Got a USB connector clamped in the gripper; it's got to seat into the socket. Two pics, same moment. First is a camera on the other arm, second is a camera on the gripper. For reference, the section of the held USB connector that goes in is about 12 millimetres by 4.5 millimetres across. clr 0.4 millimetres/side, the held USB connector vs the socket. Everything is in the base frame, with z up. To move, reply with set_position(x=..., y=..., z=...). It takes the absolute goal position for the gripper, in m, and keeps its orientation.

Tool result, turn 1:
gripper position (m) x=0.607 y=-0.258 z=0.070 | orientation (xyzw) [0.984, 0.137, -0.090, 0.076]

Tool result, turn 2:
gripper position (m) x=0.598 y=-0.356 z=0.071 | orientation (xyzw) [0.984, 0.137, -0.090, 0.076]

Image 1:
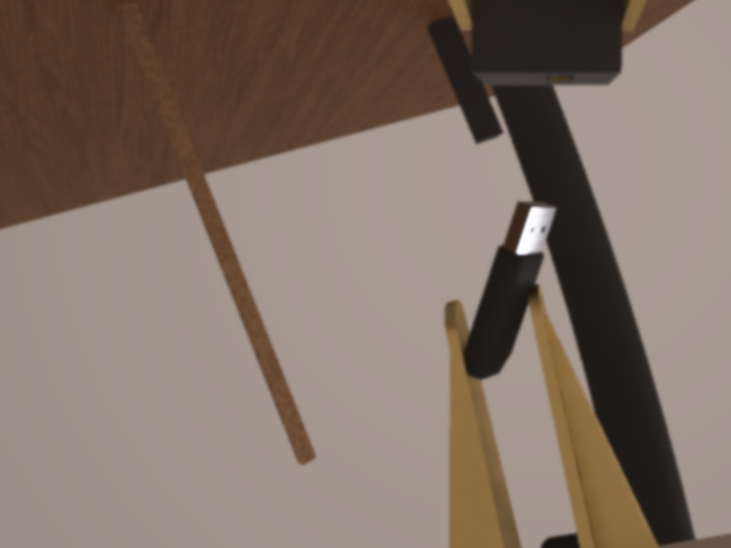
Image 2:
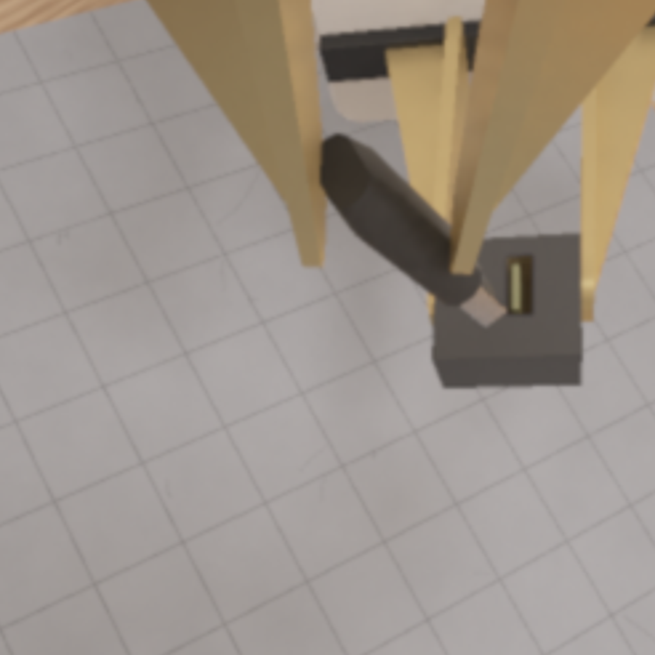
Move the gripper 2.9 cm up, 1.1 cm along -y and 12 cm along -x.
set_position(x=0.478, y=-0.367, z=0.100)
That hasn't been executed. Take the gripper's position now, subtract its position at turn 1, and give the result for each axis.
x=-0.009 y=-0.098 z=0.001
